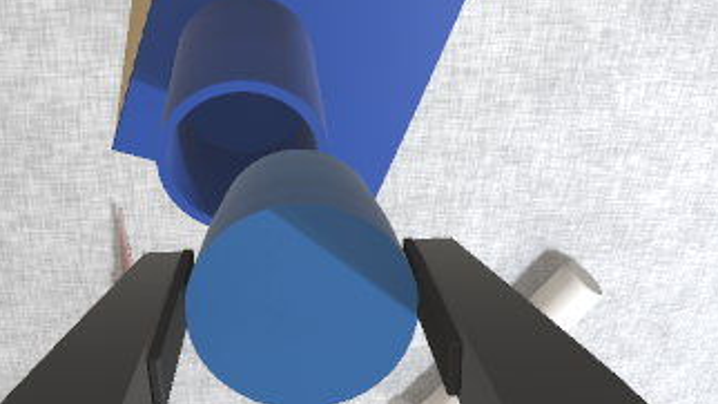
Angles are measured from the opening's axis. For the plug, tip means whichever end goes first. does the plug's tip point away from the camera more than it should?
yes
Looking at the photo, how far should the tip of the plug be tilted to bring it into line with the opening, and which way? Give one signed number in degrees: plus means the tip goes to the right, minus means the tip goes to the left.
-2°
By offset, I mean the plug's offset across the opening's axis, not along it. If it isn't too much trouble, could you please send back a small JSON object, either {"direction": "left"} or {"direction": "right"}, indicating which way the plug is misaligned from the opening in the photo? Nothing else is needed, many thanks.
{"direction": "right"}
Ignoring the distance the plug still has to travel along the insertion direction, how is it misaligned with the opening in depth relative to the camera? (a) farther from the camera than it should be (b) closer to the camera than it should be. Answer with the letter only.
b
